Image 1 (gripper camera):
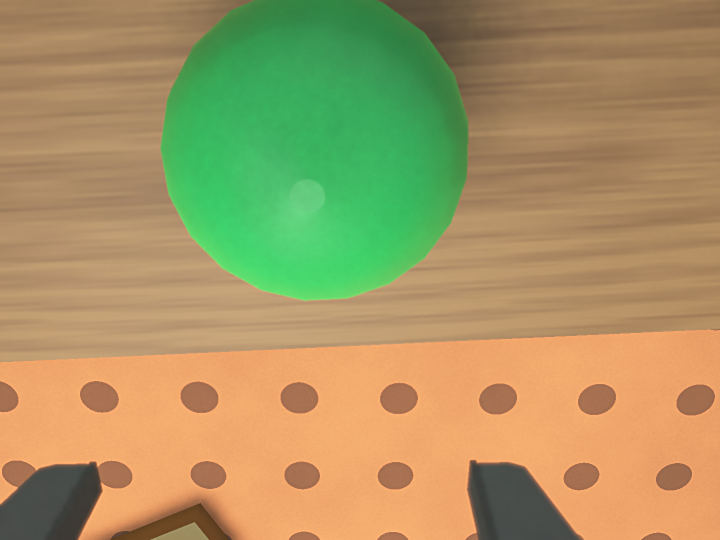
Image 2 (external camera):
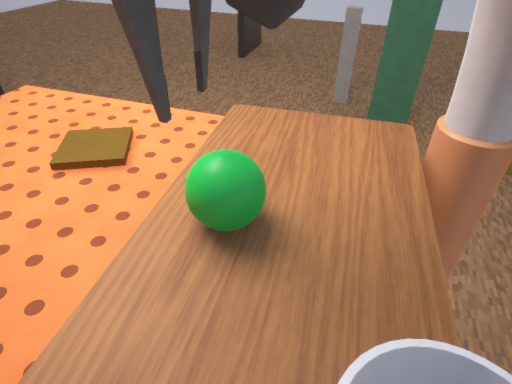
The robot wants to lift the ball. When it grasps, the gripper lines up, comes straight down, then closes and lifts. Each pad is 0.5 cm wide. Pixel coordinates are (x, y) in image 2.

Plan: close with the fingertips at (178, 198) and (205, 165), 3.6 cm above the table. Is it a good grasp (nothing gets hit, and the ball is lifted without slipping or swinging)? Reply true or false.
false
